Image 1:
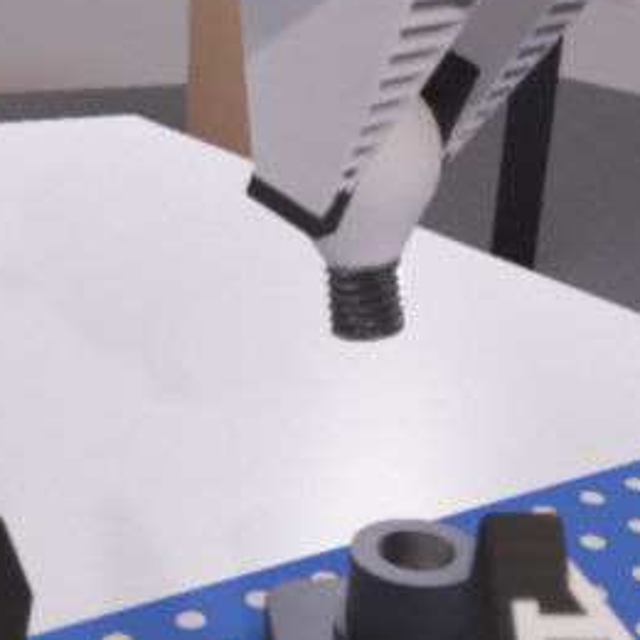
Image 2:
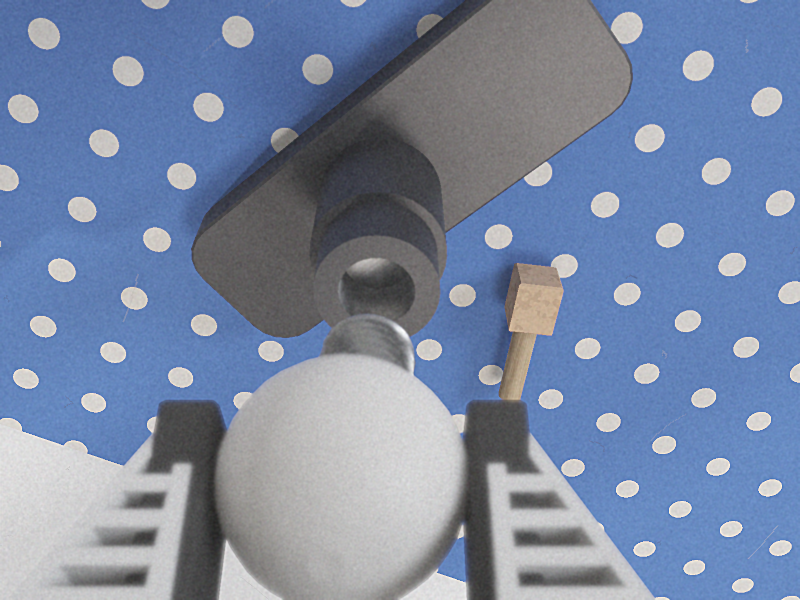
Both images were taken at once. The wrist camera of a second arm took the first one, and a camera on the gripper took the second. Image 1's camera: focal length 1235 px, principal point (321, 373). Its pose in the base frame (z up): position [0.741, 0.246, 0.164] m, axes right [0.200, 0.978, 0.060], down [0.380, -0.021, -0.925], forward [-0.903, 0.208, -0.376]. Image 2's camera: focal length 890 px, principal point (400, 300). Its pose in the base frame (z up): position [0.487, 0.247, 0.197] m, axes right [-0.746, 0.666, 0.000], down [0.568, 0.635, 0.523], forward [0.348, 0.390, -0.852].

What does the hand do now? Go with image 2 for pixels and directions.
Tilt the held bulb's back end 4° to the right and 7° away from the viewer, pivoting on its leading end. Move the held bulb 0.8 mm to the right and 13.6 mm away from the viewer. Then slide it straight in.
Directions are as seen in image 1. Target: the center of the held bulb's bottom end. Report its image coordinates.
(367, 330)
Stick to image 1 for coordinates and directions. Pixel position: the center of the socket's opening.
(416, 550)
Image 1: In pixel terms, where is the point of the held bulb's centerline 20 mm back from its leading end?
(360, 221)
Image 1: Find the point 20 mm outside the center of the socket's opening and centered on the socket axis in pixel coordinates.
(426, 453)
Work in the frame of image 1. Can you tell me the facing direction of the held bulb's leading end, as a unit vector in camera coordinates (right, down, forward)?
[0.08, 0.93, 0.37]
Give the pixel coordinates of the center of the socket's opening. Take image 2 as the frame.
(376, 292)
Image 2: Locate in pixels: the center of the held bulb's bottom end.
(369, 354)
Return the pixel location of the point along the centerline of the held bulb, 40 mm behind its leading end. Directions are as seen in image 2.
(333, 529)
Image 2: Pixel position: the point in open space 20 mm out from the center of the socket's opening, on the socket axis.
(374, 351)
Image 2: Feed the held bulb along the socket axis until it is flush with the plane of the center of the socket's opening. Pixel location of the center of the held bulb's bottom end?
(375, 229)
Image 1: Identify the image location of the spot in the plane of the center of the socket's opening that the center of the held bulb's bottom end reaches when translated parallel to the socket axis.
(351, 528)
